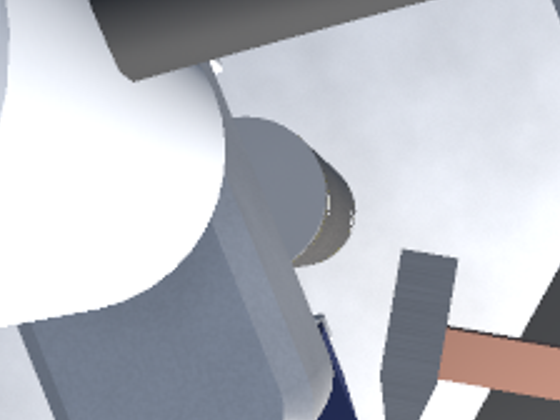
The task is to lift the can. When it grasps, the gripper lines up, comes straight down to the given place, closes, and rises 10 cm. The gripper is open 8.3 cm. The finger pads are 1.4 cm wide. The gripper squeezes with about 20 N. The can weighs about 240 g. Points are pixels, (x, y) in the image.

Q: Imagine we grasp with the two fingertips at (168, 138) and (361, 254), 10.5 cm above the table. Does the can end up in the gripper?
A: Yes.
